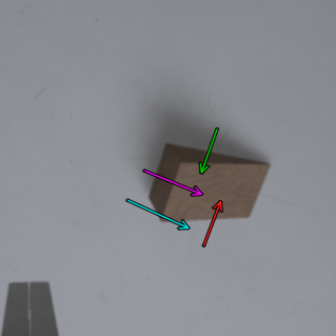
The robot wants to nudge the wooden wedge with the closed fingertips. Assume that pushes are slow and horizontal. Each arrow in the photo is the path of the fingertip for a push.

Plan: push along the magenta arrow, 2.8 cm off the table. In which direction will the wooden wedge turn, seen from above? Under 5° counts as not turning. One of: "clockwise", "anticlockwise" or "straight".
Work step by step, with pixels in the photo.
The push goes from (144, 170) to (201, 194).
In the photo, it goes mostly right.
The center of mass is at (199, 184). Projected to the push's height, it's at (207, 194).
The push's line passes through the center of mass.
Pushing right, through the center of mass, slides it with almost no turn.
Answer: straight
